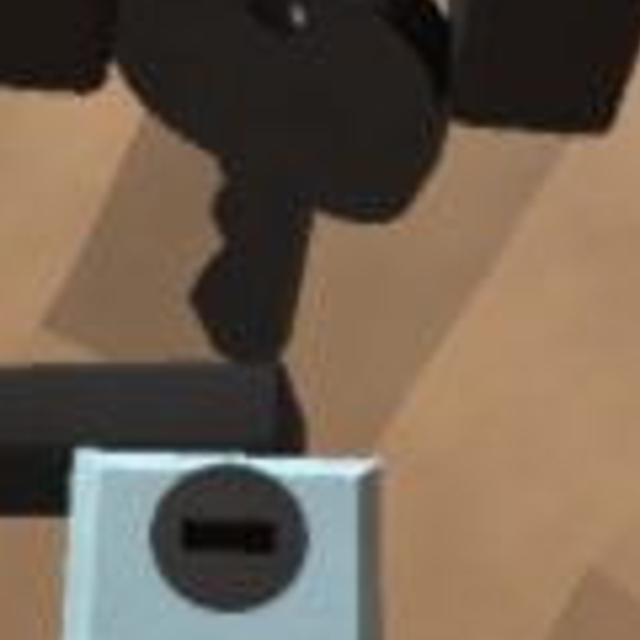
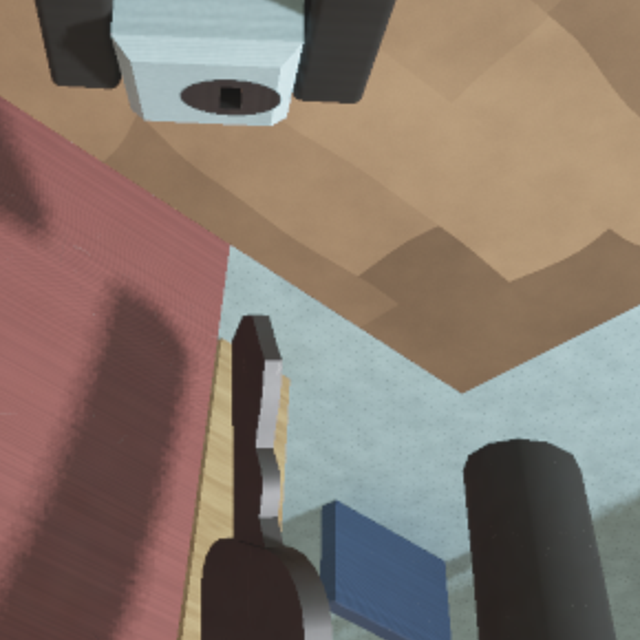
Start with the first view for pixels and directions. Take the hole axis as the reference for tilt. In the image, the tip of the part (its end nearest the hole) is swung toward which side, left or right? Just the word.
left

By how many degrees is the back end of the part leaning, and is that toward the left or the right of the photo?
2°, toward the right.

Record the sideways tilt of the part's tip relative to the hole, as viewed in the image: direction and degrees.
Left, 2°

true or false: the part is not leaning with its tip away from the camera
true

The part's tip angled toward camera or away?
toward

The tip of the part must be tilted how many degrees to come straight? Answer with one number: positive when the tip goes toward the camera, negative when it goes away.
-3°

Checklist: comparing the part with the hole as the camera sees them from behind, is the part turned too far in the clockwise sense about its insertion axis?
Yes

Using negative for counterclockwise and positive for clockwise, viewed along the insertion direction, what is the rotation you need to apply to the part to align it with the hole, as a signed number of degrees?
-30°

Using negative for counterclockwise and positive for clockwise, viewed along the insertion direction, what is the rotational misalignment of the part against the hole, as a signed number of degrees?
+30°

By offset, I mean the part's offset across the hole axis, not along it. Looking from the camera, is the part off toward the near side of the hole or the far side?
Far side

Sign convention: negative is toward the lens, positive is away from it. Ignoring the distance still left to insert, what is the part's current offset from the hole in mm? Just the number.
4

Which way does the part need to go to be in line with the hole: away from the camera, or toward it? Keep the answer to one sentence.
It needs to go toward the camera.
